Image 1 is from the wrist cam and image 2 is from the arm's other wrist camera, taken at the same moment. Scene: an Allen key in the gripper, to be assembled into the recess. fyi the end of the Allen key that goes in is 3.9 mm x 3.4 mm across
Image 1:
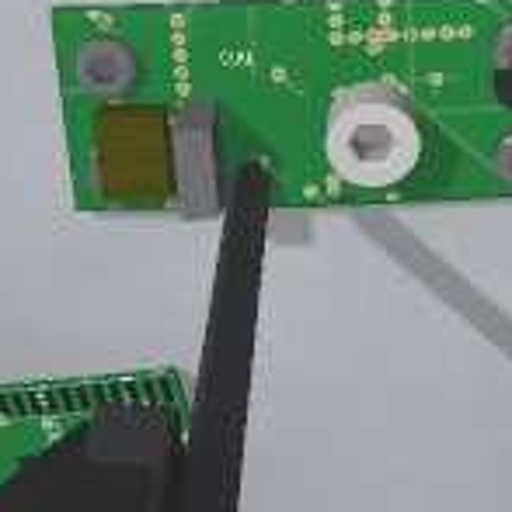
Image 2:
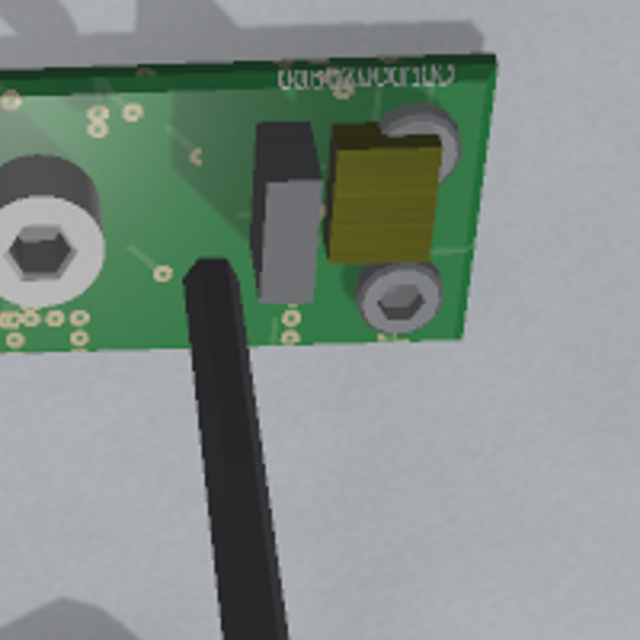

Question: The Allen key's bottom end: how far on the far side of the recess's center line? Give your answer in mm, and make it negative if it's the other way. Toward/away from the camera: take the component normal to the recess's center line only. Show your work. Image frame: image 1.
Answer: Image 1: leading end at [251, 177], recess at [372, 145]
Image 2: leading end at [210, 277], recess at [39, 252]
Let g be the gap along the axis, d the offset away from image 1's camera, and s the offset to the right in image 1
s ≈ -11.5 mm
In image 1 it looks 2.8 mm out along the axis: 0.42 g + 0.9 d + 0.09 s = 2.8
In image 2 it looks 2.4 mm out along the axis: 0.54 g - 0.83 d - 0.13 s = 2.4
Solving: g = 4.8 mm, d = 2.0 mm
Answer: 2.0

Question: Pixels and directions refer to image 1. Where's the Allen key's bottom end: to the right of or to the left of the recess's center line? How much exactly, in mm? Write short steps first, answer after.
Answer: Leading end at [251, 177], recess at [372, 145]
Gap along the axis ≈ 4.8 mm
Pushed straight in, it lands at [254, 156]
Its miss has a component of 117.1 px to the left
Scale that way ≈ 10.19 px/mm
Offset = 117.1 / 10.19 = 11.5 mm
Answer: 11.5 mm left

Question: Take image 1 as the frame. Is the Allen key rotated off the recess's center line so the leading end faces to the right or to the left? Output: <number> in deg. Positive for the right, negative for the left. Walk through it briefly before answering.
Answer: Leading end at [251, 177]
30 mm back along its center line: [227, 351]
If it were straight, that would be at [223, 351]
The difference has a component of 4.2 px to the right
At about 13.39 px/mm, that's 4.2 / 13.39 = 0.3 mm
Its back end leans asin(0.3 / 30) = 1° that way, so its leading end points to the left
Answer: -1

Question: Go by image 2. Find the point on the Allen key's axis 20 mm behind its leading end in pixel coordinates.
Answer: [232, 452]

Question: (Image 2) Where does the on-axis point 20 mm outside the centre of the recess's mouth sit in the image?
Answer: [49, 420]

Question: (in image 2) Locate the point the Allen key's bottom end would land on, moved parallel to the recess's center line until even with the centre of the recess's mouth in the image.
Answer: [205, 239]
